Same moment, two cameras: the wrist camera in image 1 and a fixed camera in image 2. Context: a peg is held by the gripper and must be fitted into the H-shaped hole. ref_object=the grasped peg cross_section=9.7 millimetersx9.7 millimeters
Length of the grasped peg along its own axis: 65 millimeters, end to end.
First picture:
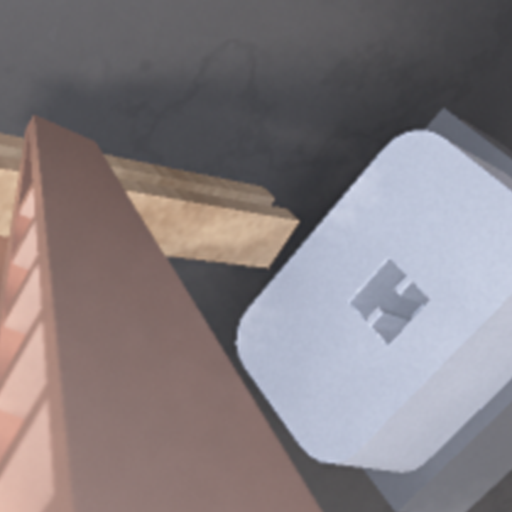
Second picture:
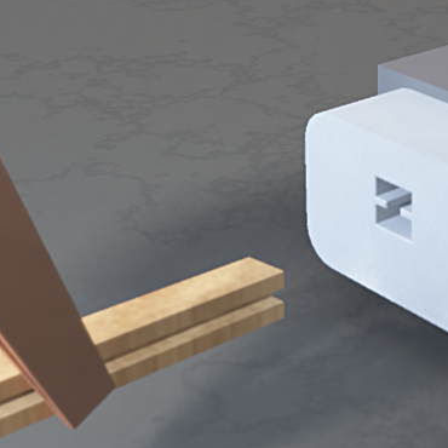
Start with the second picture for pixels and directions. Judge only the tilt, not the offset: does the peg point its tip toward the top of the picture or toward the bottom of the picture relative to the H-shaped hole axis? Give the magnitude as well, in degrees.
0°
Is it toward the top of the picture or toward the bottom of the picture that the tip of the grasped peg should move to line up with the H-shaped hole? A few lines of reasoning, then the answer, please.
Tip at (266, 287), H-shaped hole at (392, 209)
Gap along the axis ≈ 30.8 mm
Pushed straight in, it lands at (386, 239)
Its miss has a component of 25.6 px toward the bottom of the picture
Scale that way ≈ 4.83 px/mm
Offset = 25.6 / 4.83 = 5.3 mm
Final answer: Up
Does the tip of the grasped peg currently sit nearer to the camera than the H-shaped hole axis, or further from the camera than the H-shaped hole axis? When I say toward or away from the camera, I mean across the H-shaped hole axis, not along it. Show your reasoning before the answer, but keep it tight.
The second picture: tip at (266, 287), H-shaped hole at (392, 209)
The first picture: tip at (265, 226), H-shaped hole at (387, 300)
Let g be the gap along the axis, d the offset away from the second picture's camera, and s the offset downward in the second picture
s ≈ 5.3 mm
In the second picture it looks 28.0 mm out along the axis: 0.8 g + 0.6 d - 0.01 s = 28.0
In the first picture it looks -5.1 mm across the axis (down is positive): -0.99 d + 0.12 s = -5.1
Solving: g = 30.7 mm, d = 5.8 mm
Final answer: Further
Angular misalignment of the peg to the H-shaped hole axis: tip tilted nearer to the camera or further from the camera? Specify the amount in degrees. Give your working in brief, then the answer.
Tip at (266, 287)
50 mm back along its center line: (37, 377)
If it were straight, that would be at (22, 385)
The difference has a component of 14.5 px nearer to the camera
At about 2.24 px/mm, that's 14.5 / 2.24 = 6.5 mm
Its back end leans asin(6.5 / 50) = 7° that way, so its tip points further from the camera
Final answer: Further, 7°
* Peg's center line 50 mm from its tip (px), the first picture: (24, 187)
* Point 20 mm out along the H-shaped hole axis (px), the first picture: (322, 278)
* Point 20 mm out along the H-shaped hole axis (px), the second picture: (316, 238)
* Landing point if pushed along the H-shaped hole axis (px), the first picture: (368, 265)
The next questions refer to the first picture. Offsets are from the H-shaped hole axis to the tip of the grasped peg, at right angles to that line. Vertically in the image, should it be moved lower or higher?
Lower
